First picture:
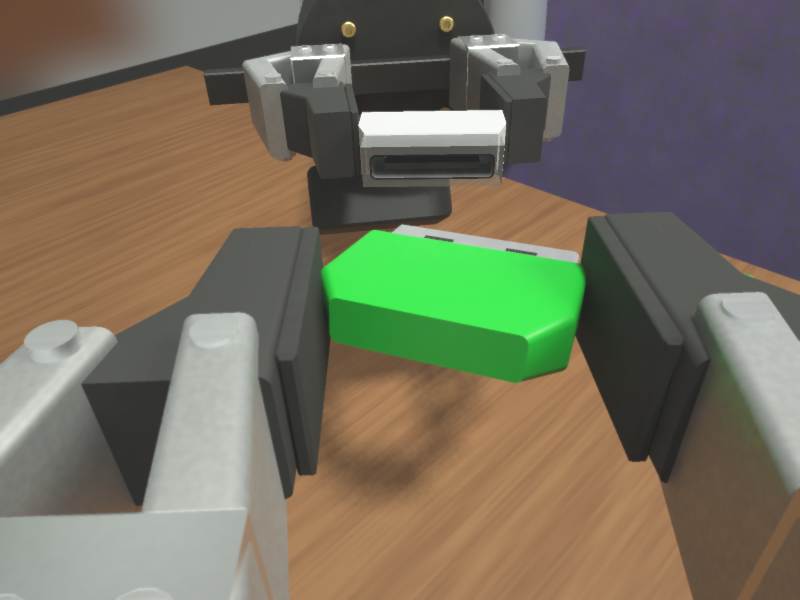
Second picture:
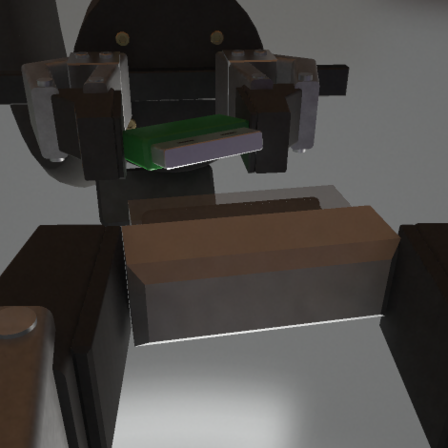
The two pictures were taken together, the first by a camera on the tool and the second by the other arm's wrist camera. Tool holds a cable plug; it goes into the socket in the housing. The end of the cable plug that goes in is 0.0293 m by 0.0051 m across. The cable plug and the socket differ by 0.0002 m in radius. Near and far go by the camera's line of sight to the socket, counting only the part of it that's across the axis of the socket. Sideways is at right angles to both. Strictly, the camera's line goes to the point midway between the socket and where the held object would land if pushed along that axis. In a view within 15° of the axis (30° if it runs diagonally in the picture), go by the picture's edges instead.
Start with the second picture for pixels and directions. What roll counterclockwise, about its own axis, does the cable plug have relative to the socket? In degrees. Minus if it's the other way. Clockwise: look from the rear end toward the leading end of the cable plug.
-2
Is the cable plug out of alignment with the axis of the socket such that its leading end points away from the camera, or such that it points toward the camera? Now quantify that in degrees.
1° toward
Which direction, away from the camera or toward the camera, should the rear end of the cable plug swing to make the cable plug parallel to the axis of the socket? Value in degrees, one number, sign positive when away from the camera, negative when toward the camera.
-1
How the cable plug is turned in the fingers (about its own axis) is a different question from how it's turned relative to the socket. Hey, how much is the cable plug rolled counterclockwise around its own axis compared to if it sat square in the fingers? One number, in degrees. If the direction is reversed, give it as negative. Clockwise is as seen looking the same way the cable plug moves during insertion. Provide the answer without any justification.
-4
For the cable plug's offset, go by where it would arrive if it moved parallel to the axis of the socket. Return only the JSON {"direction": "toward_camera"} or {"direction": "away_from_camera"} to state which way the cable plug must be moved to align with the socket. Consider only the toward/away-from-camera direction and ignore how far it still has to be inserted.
{"direction": "toward_camera"}
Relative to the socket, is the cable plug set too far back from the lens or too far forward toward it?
Too far back from the lens, 11.4 mm.
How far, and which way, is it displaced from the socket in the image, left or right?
3.5 mm right
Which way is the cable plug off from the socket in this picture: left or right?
right
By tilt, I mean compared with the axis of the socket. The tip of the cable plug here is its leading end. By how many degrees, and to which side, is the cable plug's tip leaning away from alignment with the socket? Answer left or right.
21 degrees, right
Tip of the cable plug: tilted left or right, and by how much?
Right by 21°
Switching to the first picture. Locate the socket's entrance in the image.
(431, 166)
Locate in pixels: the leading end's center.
(483, 252)
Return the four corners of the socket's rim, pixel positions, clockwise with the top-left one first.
(371, 156), (493, 155), (492, 176), (372, 178)
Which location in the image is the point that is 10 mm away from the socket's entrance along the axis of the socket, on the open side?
(432, 183)
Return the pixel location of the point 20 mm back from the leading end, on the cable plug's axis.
(448, 302)
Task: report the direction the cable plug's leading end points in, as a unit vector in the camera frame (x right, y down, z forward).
[0.35, -0.40, 0.84]
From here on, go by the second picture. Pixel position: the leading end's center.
(215, 149)
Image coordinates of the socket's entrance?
(233, 220)
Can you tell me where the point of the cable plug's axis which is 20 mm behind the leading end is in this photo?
(181, 138)
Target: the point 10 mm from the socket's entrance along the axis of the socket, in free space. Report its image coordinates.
(221, 195)
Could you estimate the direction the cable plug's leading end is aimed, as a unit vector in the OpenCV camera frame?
[0.50, 0.34, -0.79]
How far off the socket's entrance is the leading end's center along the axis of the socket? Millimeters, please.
56.2 mm
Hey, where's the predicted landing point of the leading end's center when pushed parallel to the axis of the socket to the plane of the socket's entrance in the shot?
(275, 260)
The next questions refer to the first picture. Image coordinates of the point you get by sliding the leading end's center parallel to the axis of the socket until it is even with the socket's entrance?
(466, 131)
